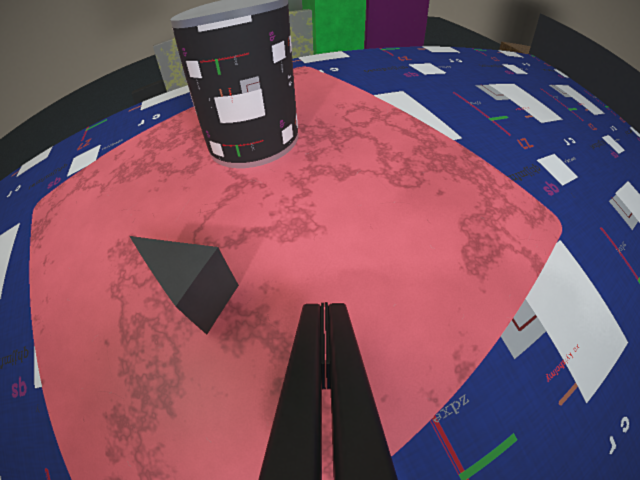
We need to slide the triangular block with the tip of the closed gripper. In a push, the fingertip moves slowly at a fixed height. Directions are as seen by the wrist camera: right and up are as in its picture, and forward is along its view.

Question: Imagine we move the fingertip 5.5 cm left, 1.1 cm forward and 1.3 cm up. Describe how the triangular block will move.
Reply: It slides along with almost no turn.

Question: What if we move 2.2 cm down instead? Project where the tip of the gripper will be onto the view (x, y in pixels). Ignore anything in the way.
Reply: [324, 368]

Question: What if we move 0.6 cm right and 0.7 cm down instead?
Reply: [341, 333]

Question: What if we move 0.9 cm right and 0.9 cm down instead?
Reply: [348, 337]

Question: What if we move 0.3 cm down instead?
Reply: [324, 321]

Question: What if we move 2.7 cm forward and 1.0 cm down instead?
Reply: [323, 320]
